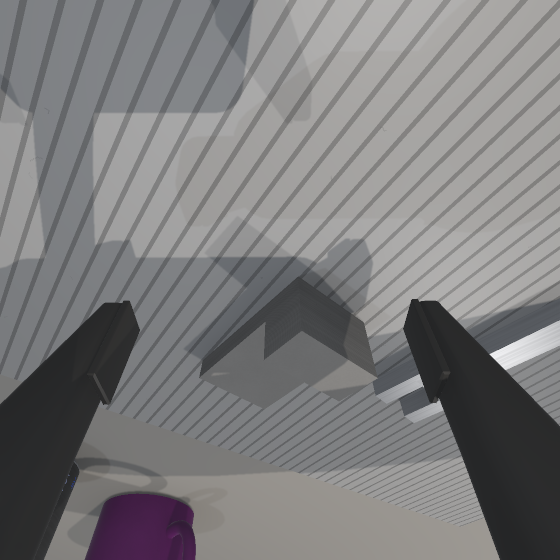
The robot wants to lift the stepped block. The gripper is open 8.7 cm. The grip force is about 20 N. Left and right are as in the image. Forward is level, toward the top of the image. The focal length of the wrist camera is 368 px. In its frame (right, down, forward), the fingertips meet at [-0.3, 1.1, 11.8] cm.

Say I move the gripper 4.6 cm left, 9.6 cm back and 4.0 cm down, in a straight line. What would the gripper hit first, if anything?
The stepped block

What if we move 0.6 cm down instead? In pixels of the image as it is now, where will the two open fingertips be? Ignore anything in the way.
[141, 302] and [401, 301]

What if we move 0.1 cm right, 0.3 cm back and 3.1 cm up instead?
[106, 405] and [441, 404]

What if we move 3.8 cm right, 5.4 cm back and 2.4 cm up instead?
[257, 470] and [499, 469]

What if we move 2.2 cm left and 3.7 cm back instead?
[101, 385] and [328, 384]

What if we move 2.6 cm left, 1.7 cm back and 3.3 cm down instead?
[108, 290] and [315, 289]

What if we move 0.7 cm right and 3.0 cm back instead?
[174, 373] and [408, 372]
